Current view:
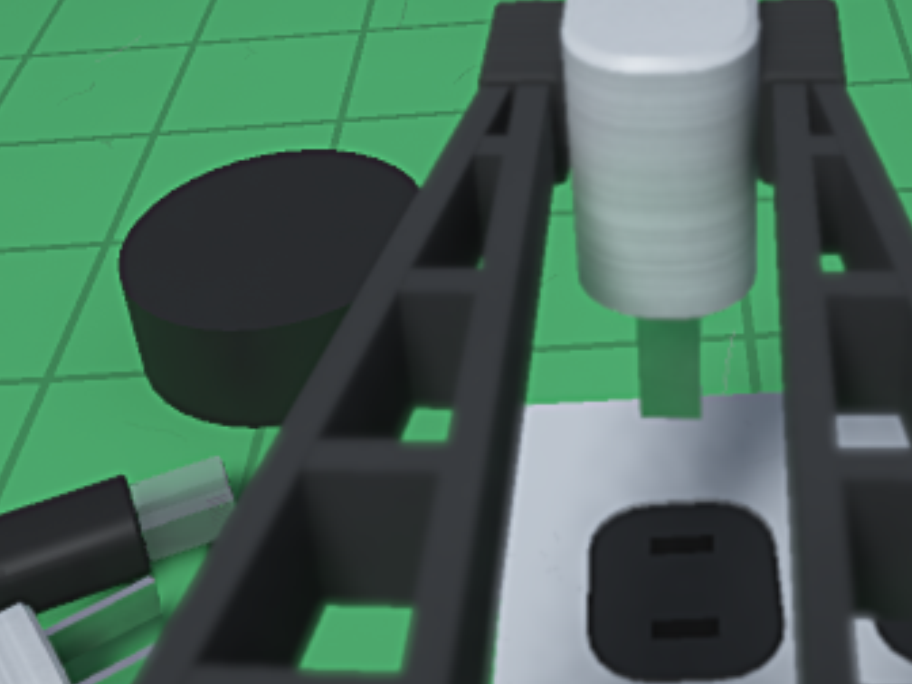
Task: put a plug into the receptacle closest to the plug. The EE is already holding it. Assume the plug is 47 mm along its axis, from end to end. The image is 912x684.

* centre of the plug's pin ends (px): [672, 374]
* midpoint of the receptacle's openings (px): [683, 585]
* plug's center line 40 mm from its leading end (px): [662, 54]
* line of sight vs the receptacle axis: 43.9°
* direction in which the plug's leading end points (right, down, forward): [0.06, 0.87, 0.50]
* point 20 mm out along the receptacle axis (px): [672, 452]
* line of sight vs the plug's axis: 48.5°
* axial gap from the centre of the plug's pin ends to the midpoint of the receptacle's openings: 31 mm
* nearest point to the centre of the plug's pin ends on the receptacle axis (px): [665, 376]
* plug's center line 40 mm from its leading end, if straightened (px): [644, 48]
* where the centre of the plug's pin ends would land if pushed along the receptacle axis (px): [689, 584]

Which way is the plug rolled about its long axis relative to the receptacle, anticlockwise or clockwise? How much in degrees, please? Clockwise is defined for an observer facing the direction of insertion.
clockwise, 2.9°

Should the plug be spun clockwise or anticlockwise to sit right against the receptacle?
anticlockwise

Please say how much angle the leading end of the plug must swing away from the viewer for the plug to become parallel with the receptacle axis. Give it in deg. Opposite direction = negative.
-2.0

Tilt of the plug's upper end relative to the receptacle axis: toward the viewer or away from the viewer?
toward

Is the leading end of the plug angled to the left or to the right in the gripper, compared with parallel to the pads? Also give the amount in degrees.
0.0°

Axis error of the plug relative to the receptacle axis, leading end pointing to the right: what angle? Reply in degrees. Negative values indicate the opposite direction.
-2.4

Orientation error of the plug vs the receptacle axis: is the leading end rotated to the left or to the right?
left

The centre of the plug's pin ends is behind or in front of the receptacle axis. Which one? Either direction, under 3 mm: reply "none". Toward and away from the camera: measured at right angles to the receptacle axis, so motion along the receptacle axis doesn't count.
none
